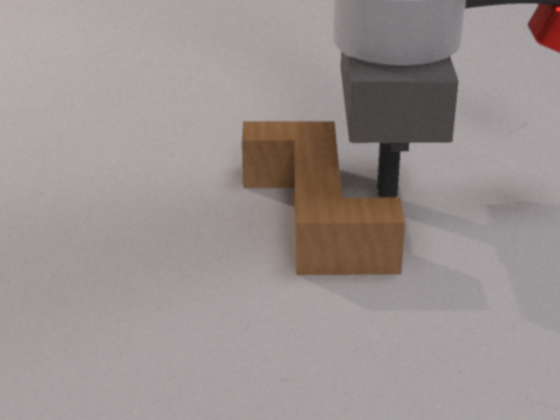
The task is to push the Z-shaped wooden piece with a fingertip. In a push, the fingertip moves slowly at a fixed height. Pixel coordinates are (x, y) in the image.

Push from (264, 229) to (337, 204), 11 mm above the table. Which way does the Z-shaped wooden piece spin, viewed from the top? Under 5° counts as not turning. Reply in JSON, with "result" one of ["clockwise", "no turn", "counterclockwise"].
{"result": "counterclockwise"}
